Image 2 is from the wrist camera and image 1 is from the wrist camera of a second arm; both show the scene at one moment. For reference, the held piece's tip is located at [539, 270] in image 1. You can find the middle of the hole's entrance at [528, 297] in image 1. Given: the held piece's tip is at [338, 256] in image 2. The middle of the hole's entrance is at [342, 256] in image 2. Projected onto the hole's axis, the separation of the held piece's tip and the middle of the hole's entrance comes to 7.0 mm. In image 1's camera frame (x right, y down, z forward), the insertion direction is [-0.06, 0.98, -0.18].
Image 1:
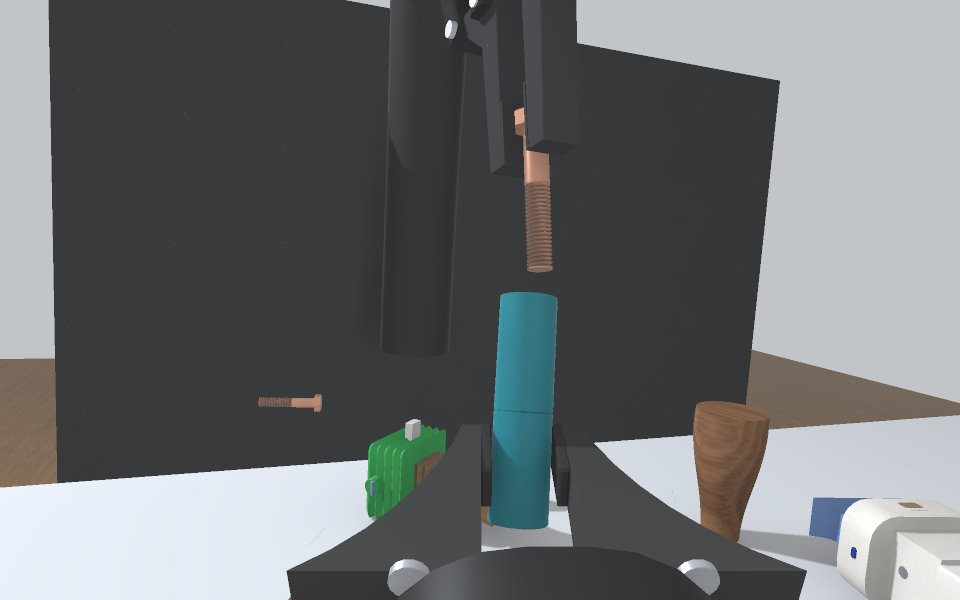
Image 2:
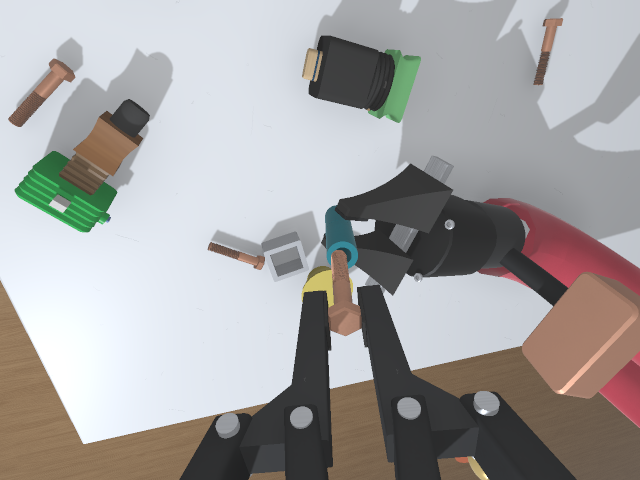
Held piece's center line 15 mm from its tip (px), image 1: [537, 205]
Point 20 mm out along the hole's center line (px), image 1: [533, 210]
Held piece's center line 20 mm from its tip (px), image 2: [341, 287]
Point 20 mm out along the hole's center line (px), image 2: [345, 280]
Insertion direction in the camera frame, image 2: [0.00, -0.39, 0.92]
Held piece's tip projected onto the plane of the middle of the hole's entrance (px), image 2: [337, 248]
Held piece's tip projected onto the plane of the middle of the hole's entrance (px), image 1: [538, 300]
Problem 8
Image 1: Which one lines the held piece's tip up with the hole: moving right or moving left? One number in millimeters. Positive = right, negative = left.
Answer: -2.1
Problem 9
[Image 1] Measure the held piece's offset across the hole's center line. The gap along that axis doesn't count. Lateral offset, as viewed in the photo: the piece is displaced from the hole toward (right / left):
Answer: Right
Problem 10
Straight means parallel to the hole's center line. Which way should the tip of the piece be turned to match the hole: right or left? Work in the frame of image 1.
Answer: Left
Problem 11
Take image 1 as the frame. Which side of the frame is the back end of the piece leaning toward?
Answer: Left
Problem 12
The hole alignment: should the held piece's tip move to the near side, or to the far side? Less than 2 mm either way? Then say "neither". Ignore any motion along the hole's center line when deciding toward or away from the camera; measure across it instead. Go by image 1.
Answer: Near side
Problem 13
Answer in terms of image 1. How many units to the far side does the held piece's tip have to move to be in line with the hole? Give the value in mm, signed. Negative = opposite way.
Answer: -3.1
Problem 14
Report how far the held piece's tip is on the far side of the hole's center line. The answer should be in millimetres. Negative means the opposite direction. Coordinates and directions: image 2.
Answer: -3.5
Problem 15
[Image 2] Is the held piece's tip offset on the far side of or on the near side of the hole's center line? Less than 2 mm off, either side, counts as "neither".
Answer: Near side
